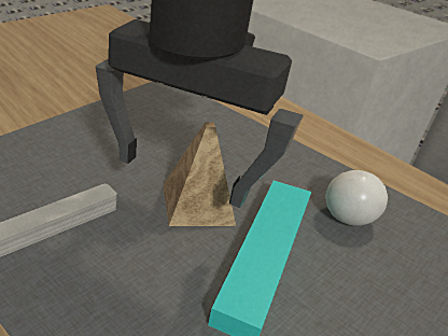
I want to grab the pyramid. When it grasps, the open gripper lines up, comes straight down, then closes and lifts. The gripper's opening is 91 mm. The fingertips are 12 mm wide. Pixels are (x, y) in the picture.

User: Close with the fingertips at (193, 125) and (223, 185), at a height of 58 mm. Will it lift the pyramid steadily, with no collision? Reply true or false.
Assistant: true
